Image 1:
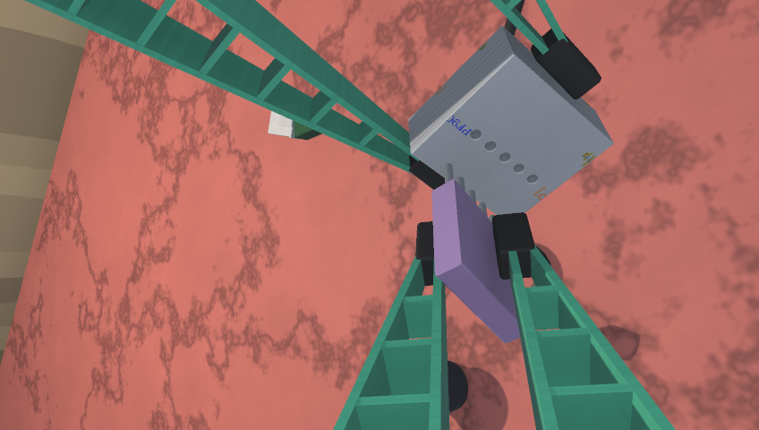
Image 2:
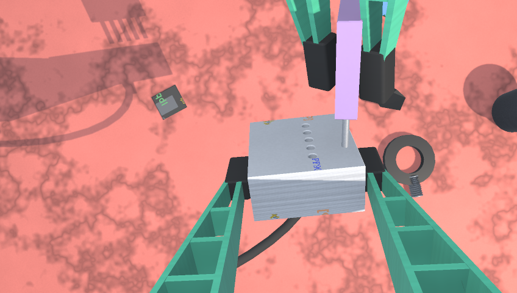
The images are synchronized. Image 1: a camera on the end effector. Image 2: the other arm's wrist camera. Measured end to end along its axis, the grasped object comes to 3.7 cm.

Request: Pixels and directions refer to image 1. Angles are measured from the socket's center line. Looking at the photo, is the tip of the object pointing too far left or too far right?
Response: It's pointing too far right.

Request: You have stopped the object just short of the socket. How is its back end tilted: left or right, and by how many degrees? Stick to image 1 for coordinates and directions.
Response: Left, 3°

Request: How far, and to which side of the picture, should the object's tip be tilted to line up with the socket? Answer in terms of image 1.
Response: 3° to the left

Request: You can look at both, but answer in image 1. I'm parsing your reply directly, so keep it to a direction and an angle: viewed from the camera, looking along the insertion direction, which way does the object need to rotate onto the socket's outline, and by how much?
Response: counterclockwise 12°

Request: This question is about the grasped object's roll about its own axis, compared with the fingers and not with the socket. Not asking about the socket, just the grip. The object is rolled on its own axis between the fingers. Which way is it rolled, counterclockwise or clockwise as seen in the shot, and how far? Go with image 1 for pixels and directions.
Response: Counterclockwise, 28°

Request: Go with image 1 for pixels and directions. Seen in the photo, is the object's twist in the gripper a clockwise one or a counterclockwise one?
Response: It's a counterclockwise twist.

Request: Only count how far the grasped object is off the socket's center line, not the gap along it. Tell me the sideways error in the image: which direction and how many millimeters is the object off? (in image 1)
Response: Left, 10.0 mm

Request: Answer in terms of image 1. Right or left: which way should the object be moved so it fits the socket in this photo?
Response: right

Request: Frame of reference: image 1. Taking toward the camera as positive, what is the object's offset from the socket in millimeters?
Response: -6.1 mm

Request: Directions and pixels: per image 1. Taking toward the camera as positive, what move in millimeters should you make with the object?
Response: 6.1 mm
